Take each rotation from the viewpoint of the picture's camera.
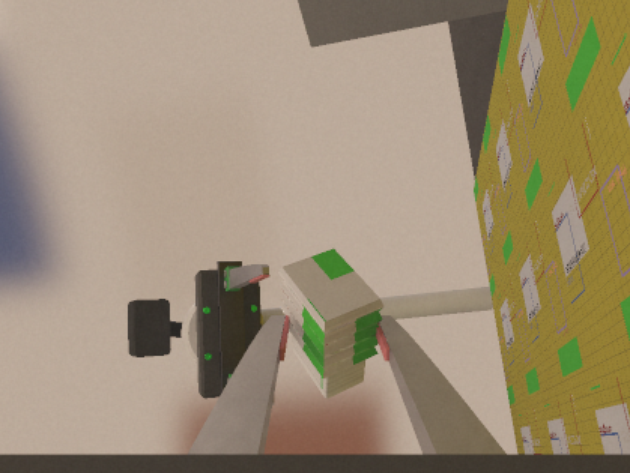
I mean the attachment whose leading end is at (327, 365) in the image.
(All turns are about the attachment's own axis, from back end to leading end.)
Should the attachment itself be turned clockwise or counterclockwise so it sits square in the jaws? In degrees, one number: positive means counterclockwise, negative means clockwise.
-29.2
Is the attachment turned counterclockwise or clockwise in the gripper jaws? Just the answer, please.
counterclockwise
